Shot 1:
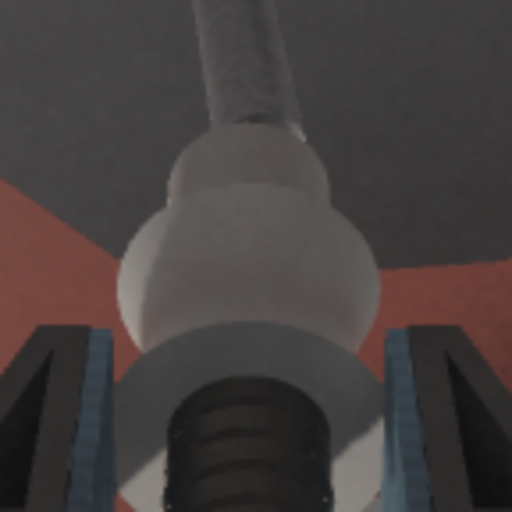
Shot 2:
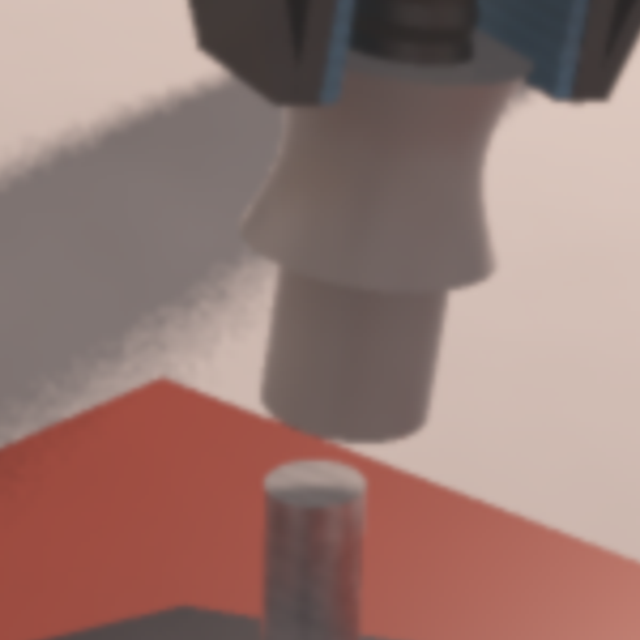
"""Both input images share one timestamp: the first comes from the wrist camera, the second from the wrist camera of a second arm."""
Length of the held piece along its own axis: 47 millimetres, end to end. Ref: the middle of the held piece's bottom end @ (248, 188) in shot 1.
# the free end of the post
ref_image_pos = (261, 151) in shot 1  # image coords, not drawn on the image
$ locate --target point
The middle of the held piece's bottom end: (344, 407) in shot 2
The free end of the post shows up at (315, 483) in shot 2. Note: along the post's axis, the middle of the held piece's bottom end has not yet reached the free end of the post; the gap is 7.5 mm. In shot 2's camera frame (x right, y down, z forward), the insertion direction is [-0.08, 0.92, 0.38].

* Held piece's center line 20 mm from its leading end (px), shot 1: (248, 327)
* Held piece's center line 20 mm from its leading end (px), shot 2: (377, 192)

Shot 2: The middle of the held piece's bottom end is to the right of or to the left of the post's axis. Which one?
Right
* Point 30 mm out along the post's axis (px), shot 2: (326, 162)
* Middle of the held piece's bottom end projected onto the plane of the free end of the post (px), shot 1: (240, 143)
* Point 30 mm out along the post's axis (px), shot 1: (302, 361)
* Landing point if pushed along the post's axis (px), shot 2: (341, 484)

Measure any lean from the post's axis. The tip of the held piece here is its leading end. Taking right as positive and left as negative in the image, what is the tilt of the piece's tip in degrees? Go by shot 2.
-6°

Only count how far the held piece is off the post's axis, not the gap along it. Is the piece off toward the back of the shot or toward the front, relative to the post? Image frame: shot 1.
Toward the front

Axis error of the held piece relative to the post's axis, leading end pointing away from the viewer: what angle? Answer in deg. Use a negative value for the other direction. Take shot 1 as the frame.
3

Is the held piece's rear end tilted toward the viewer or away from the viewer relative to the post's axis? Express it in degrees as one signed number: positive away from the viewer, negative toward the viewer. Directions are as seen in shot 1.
-3
